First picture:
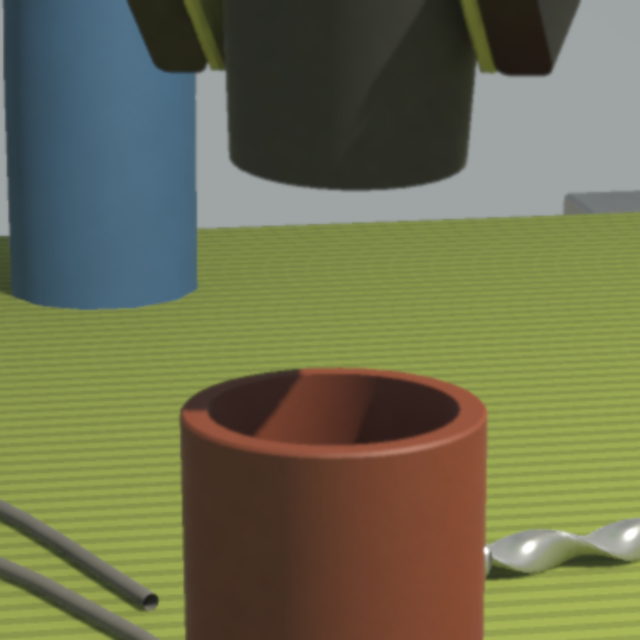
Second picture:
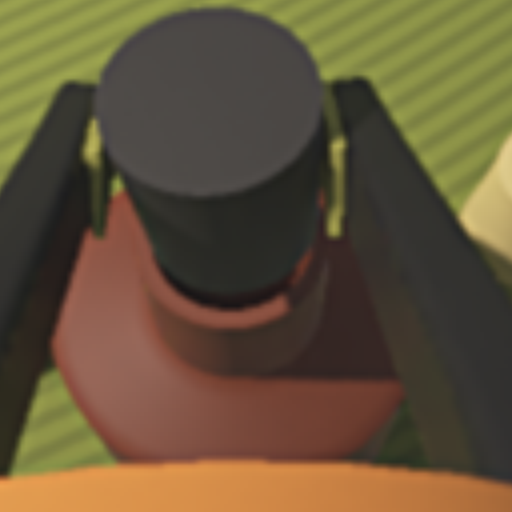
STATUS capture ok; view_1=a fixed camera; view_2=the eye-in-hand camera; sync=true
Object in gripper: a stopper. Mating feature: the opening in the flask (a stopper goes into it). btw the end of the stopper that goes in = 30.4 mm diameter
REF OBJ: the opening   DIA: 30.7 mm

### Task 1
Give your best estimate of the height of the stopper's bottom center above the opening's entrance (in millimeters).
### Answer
29.3
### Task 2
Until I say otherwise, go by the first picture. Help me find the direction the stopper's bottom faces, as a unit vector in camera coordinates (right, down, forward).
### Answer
[-0.02, 0.92, 0.39]
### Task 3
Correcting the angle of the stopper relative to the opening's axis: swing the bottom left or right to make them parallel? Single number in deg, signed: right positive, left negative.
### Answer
1
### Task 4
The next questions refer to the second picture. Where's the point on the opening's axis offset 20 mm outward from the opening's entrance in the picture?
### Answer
[227, 198]
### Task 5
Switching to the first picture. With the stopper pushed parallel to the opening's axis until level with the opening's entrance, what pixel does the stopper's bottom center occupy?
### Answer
[348, 391]
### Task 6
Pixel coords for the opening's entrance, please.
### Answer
[333, 407]
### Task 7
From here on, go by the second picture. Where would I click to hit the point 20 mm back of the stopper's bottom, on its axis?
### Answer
[220, 159]
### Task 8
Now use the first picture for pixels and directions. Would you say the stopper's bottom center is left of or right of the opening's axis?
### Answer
Right
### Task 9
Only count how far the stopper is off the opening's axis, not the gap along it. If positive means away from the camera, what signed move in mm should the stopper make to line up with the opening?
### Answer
-7.3 mm
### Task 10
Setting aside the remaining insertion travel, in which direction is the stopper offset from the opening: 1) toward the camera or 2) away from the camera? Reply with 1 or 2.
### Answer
2
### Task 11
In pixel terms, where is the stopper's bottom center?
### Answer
[347, 156]
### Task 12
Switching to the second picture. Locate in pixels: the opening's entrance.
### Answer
[231, 237]
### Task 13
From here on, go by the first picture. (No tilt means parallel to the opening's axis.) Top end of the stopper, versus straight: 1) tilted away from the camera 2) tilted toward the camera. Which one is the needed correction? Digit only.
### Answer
1
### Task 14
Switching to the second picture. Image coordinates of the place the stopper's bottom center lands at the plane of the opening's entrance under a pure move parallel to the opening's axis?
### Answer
[236, 273]
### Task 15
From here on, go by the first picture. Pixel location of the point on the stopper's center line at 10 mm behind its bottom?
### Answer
[350, 74]
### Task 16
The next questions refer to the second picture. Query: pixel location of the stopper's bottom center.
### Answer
[232, 216]
